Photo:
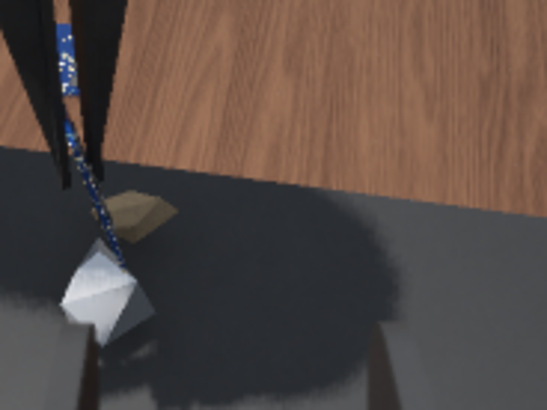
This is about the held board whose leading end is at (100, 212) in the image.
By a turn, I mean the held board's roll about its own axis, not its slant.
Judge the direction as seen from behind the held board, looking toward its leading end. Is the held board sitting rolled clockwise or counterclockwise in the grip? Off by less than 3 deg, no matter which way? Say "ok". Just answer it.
clockwise
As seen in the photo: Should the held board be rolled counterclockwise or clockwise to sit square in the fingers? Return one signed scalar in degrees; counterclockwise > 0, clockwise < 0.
-12
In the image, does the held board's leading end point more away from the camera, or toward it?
toward
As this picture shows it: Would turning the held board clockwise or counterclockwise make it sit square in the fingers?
clockwise
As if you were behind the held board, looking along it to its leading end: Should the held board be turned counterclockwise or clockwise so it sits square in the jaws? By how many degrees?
counterclockwise, 12 deg
